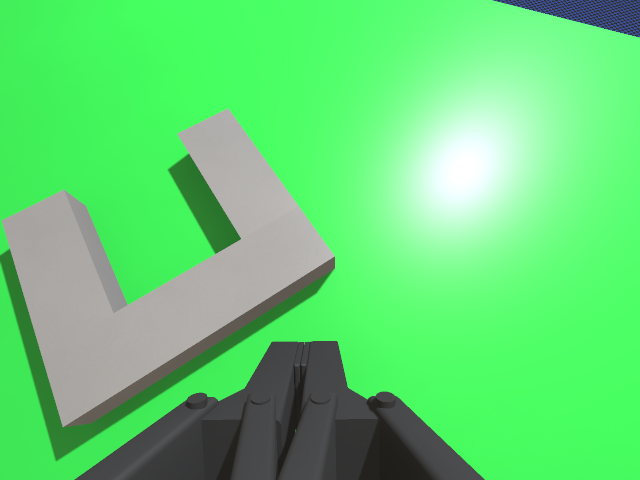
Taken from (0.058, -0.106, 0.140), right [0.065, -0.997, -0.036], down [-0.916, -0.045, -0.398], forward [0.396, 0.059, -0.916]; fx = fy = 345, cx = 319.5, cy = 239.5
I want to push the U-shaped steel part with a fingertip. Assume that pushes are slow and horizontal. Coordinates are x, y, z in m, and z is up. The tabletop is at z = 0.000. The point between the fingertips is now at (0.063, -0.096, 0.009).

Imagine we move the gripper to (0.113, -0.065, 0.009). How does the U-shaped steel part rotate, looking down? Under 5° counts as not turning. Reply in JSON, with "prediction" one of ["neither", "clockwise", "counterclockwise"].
{"prediction": "counterclockwise"}
